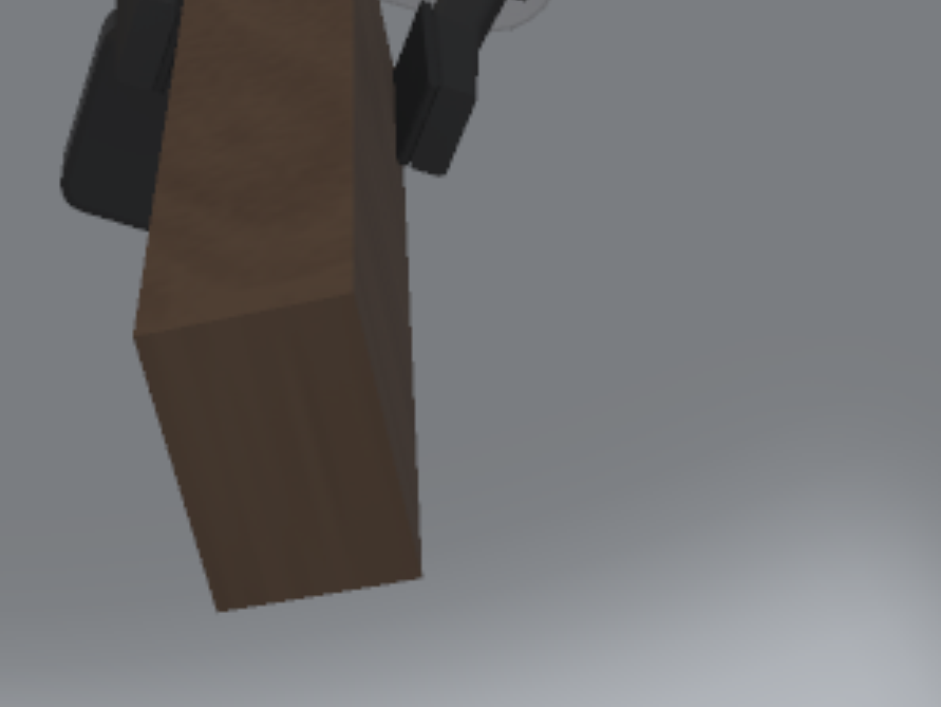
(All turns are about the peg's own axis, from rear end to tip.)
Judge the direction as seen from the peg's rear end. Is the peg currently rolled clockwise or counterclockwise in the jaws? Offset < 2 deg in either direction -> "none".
Clockwise
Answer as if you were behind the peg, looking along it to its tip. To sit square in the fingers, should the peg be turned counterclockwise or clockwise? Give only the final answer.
Counterclockwise
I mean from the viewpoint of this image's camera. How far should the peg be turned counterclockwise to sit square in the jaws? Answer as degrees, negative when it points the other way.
-31
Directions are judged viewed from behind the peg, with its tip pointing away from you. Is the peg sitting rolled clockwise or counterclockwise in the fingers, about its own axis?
Clockwise
